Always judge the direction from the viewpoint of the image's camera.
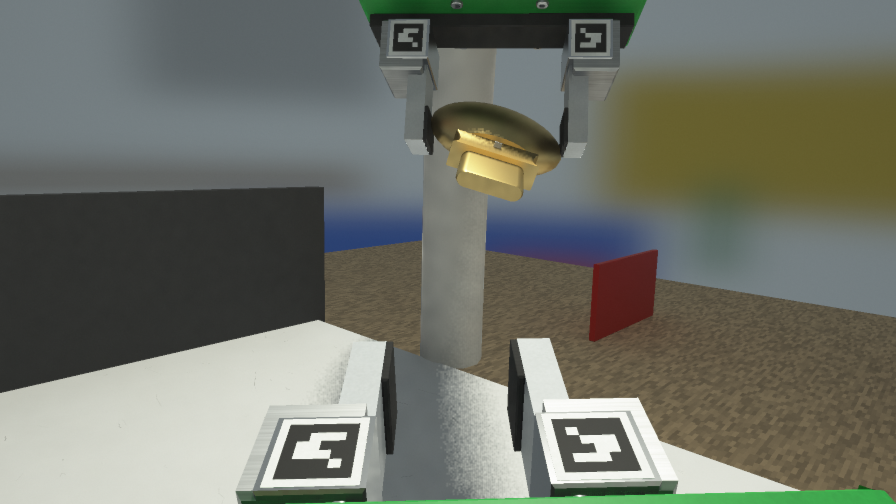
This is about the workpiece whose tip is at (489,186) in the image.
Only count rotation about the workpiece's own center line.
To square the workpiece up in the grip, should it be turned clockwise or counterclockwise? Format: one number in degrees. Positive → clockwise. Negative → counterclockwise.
-17

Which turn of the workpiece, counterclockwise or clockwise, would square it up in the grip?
counterclockwise
